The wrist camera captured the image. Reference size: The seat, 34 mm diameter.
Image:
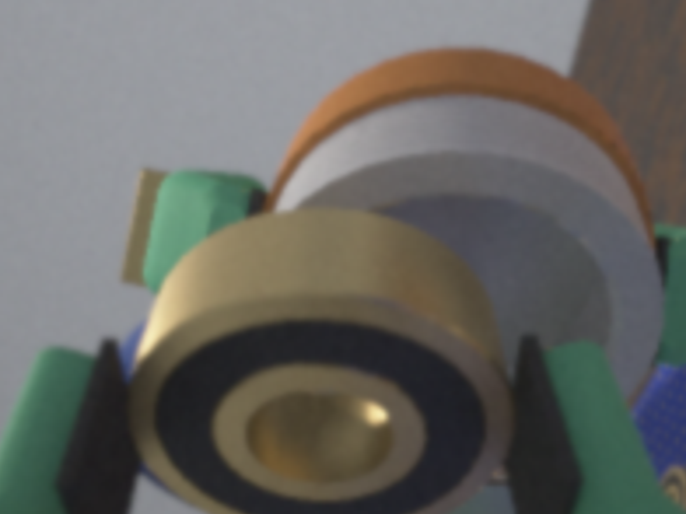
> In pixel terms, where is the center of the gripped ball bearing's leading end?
[324, 349]
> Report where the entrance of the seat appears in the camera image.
[452, 336]
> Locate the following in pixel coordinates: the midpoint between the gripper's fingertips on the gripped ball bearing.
[320, 405]
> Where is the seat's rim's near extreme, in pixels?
[477, 202]
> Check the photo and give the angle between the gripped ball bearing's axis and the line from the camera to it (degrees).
42
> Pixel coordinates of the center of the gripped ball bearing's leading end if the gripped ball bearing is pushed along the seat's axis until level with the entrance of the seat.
[335, 308]
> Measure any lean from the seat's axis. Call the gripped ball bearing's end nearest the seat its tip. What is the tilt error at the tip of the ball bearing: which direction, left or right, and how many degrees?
Left, 7°
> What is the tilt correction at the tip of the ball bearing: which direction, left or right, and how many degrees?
Right, 7°
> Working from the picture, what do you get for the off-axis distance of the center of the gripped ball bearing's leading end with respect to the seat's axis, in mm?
12.7
